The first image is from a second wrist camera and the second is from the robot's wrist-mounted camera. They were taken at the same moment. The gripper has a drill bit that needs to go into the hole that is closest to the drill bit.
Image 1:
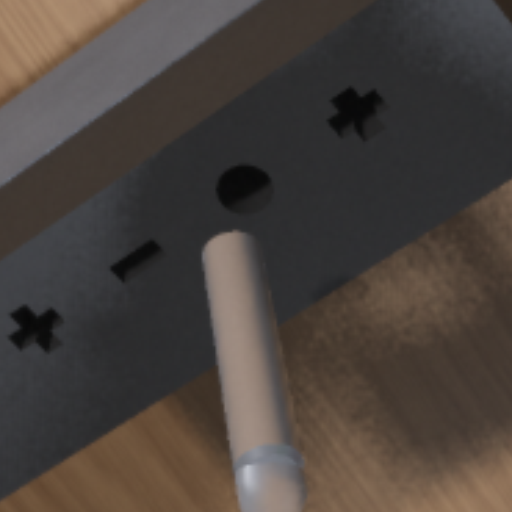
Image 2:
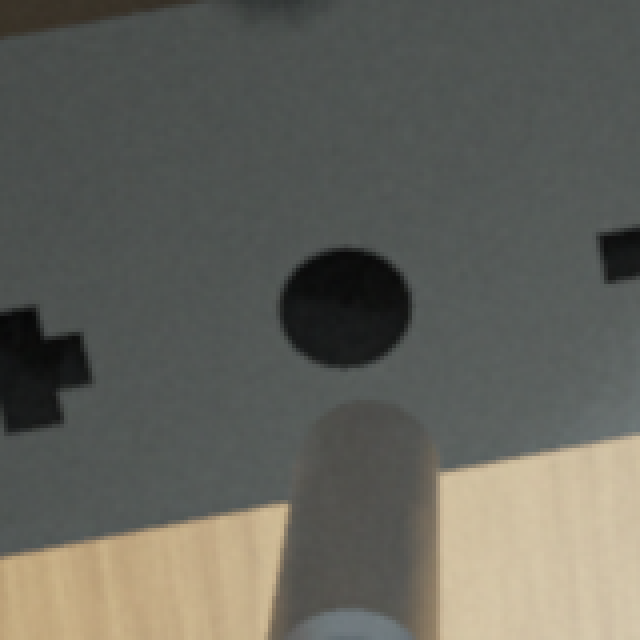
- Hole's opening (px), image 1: [244, 189]
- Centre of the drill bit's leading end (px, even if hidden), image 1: [231, 249]
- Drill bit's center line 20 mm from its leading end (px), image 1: [250, 359]
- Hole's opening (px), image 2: [345, 308]
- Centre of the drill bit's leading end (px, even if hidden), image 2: [367, 467]
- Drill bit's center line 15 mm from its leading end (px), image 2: [360, 550]
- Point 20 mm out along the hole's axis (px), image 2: [348, 476]
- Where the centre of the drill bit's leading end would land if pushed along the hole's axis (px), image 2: [363, 322]
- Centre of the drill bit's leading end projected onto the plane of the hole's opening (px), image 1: [235, 187]
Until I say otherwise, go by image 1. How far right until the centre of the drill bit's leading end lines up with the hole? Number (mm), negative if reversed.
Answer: 2
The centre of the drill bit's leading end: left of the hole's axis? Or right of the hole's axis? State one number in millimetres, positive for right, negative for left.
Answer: -2
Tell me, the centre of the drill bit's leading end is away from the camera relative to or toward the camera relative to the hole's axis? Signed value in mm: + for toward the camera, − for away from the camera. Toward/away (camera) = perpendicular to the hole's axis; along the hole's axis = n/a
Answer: 0
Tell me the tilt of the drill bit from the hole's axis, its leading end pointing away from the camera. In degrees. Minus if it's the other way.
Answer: -12
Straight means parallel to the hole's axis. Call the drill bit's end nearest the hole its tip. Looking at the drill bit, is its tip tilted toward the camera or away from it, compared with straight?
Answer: toward
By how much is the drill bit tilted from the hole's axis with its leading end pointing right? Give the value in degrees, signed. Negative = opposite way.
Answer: -10
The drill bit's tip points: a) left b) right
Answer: a
